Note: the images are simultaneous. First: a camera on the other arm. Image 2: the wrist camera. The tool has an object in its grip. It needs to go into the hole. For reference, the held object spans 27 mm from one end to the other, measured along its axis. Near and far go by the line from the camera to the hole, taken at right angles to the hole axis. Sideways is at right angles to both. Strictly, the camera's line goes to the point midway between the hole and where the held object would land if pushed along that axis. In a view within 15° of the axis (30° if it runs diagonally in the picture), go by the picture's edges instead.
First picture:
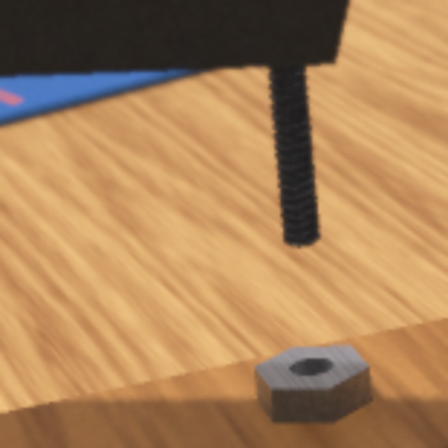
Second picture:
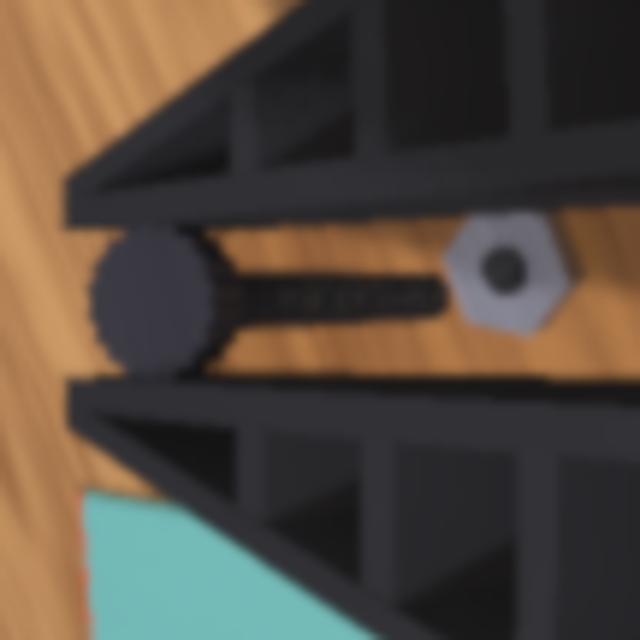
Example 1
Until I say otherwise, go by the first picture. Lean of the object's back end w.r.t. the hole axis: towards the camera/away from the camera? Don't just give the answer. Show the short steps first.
Leading end at [301, 239]
10 mm back along its center line: [291, 121]
If it were straight, that would be at [291, 113]
The difference has a component of 6.4 px towards the camera
At about 3.88 px/mm, that's 6.4 / 3.88 = 1.6 mm
Its back end leans asin(1.6 / 10) = 9° that way, so its leading end points away from the camera
Answer: Towards
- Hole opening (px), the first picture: [311, 366]
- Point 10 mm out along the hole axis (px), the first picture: [301, 244]
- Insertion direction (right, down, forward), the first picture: [0.06, 0.98, 0.20]
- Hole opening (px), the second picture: [504, 270]
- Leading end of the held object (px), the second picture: [430, 296]
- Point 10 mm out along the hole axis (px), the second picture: [435, 298]
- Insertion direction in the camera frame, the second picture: [0.59, -0.13, 0.80]
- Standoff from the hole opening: 10.5 mm
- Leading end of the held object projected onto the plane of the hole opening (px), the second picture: [503, 267]
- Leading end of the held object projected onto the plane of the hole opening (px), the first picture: [312, 367]
